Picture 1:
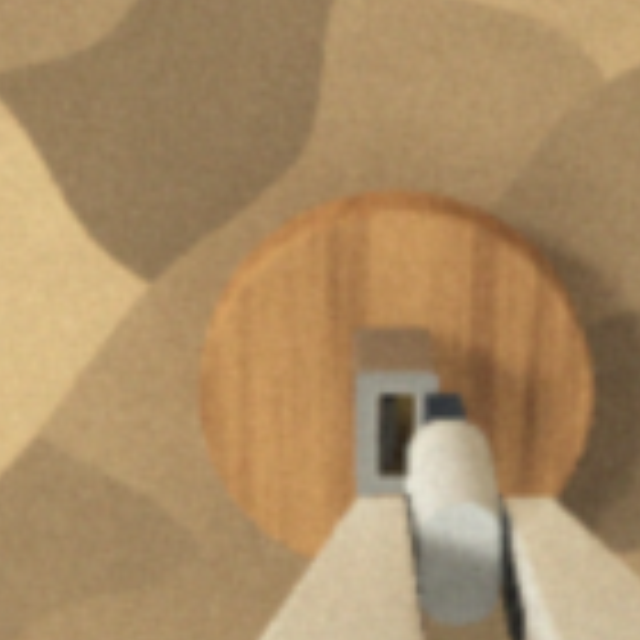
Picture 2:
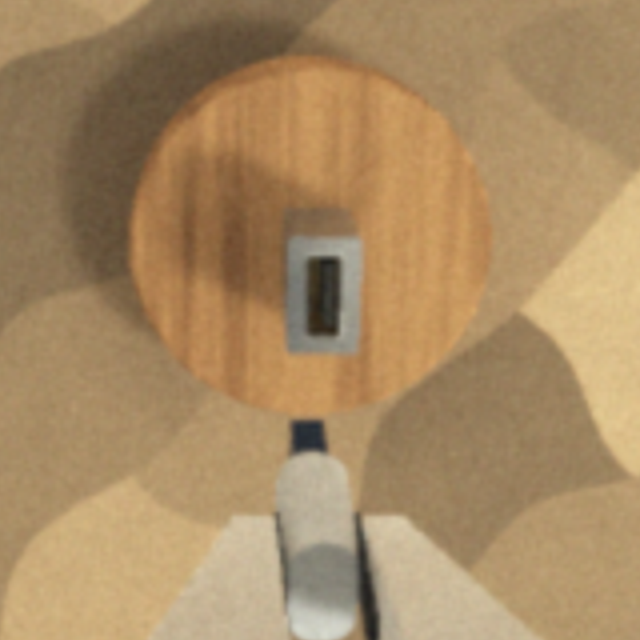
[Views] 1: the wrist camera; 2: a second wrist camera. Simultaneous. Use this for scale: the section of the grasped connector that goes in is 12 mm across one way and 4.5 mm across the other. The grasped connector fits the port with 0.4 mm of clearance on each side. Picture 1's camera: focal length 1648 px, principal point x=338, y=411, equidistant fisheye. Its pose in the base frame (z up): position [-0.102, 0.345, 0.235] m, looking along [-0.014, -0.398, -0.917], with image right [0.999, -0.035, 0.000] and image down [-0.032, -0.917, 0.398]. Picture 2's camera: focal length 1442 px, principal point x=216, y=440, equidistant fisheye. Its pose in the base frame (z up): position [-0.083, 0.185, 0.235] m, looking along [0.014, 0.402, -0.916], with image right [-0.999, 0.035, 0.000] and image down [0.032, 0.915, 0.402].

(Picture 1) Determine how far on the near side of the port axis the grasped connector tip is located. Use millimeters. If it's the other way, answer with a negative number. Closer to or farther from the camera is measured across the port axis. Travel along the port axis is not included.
+12.4
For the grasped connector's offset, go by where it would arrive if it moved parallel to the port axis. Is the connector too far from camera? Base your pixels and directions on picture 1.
No
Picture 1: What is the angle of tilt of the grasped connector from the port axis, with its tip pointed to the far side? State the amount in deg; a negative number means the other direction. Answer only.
+2.8
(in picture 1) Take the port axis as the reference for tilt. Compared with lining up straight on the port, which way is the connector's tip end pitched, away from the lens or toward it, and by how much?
Away from the lens, 2.8°
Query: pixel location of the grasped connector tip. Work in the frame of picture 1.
x=441, y=440
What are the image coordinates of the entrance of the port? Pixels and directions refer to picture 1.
x=396, y=436
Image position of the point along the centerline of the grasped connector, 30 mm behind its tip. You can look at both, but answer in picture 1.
x=457, y=550
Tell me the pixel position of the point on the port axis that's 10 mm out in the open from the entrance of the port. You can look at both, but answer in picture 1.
x=398, y=467
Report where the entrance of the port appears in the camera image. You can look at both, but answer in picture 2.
x=323, y=296
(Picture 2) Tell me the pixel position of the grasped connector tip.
x=305, y=459
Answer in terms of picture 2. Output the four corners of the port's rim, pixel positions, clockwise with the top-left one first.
x=307, y=255, x=342, y=255, x=340, y=337, x=305, y=336
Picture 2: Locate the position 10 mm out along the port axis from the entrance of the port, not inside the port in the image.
x=328, y=318
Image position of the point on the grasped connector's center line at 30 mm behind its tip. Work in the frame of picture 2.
x=320, y=578
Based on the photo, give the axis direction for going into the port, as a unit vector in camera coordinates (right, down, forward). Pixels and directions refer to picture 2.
[0.00, -0.40, 0.92]
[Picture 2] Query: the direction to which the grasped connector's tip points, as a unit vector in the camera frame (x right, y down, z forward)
[0.00, -0.45, 0.89]
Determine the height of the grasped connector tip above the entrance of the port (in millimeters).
30.0 mm
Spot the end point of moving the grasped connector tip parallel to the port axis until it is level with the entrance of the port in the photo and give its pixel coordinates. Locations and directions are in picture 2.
x=294, y=377
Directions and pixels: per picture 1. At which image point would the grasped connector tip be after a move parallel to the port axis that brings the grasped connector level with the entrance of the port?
x=429, y=347
